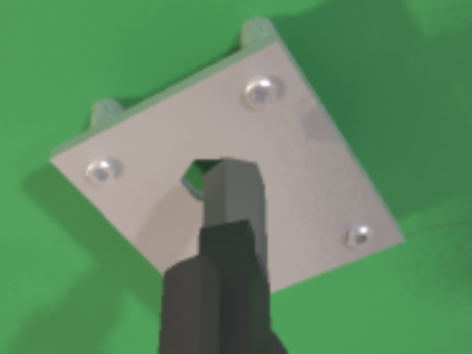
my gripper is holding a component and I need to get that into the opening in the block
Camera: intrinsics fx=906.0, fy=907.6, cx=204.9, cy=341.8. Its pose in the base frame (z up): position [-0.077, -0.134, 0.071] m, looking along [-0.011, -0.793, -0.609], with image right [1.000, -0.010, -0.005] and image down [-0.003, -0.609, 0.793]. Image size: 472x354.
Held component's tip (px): [234, 179]
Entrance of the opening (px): [211, 180]
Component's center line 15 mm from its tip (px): [235, 262]
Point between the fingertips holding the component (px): [229, 302]
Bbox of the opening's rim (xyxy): [181, 158, 241, 200]
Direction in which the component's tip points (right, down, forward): [0.02, -0.80, 0.60]
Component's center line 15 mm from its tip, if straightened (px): [236, 261]
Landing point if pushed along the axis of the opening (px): [233, 127]
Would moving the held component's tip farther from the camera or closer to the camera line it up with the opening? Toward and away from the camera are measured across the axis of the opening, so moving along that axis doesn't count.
Farther
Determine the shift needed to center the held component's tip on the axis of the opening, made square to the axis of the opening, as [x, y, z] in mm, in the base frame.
[-3.2, -10.0, 0.0]
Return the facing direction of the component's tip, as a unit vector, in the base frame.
[0.01, 0.01, -1.00]
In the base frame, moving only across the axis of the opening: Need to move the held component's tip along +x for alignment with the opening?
No
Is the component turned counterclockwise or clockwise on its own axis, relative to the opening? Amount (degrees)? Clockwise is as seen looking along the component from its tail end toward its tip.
15.6 deg clockwise
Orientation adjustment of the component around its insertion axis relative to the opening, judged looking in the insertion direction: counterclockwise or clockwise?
counterclockwise
